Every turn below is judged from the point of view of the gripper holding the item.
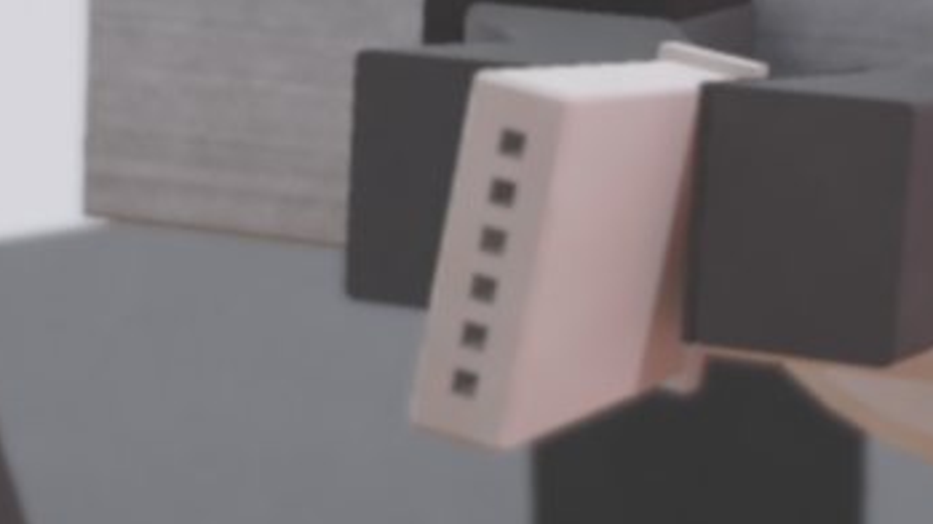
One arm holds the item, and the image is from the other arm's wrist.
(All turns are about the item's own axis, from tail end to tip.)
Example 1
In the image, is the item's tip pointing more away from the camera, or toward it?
toward
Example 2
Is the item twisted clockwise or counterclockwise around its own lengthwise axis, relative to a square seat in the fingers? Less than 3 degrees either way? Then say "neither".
counterclockwise
